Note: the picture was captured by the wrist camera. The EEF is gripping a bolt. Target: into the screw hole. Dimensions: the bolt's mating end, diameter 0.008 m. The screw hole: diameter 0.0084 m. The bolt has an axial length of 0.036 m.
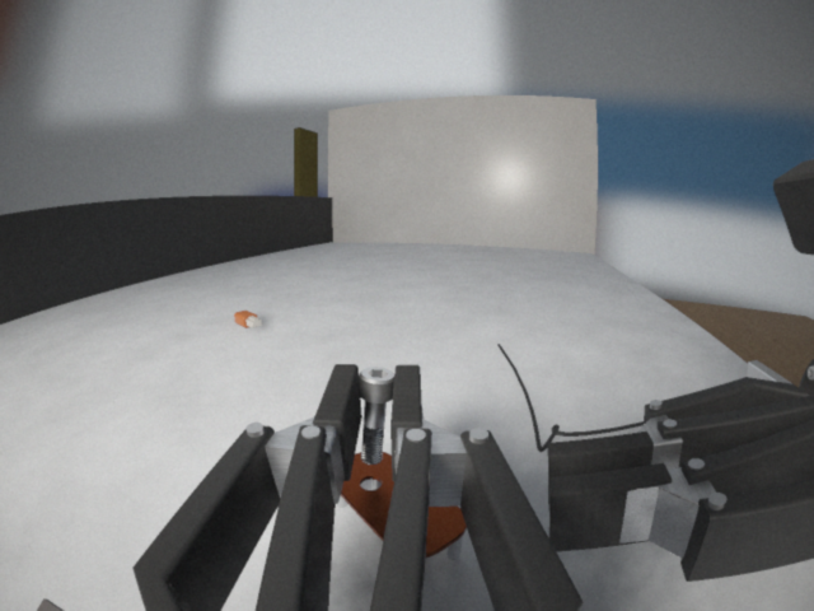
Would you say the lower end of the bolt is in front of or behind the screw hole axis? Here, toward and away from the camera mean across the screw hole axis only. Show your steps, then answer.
Tip at (371, 458), screw hole at (370, 482)
Gap along the axis ≈ 8.7 mm
Pushed straight in, it lands at (372, 476)
Its miss has a component of 6.4 px away from the viewer
Scale that way ≈ 1.66 px/mm
Offset = 6.4 / 1.66 = 3.9 mm
So: Behind
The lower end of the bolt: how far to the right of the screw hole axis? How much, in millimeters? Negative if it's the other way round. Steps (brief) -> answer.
Tip at (371, 458), screw hole at (370, 482)
Gap along the axis ≈ 8.7 mm
Pushed straight in, it lands at (372, 476)
Its miss has a component of 2.4 px to the right
Scale that way ≈ 2.61 px/mm
Offset = 2.4 / 2.61 = 0.9 mm
So: 0.9
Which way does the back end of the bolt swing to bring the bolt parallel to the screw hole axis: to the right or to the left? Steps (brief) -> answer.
Tip at (371, 458)
30 mm back along its center line: (376, 389)
If it were straight, that would be at (367, 388)
The difference has a component of 9.4 px to the right
At about 2.96 px/mm, that's 9.4 / 2.96 = 3.2 mm
Its back end leans asin(3.2 / 30) = 6° that way, so its tip points to the left
So: Left
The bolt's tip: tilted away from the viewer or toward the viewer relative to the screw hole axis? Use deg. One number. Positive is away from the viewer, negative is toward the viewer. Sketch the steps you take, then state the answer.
If it were straight, the bolt would be seen about 52° from end-on
It's seen about 52° from end-on
Its back end leans 52 - 52 = 0°
So: 0
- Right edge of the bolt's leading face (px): (381, 459)
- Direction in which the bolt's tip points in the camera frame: [-0.11, 0.96, 0.27]
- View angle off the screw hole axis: 49°
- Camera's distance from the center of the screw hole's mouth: 14.5 cm
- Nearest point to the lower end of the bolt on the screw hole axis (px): (369, 465)
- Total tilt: 6°
